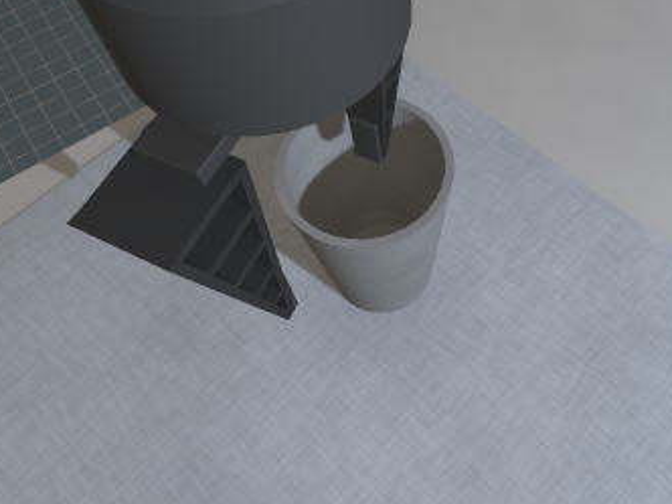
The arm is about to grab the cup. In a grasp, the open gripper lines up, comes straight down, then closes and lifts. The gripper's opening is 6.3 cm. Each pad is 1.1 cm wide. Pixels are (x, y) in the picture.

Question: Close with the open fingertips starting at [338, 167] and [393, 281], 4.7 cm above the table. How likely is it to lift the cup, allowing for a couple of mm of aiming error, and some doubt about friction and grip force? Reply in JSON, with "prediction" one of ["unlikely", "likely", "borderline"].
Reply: {"prediction": "unlikely"}
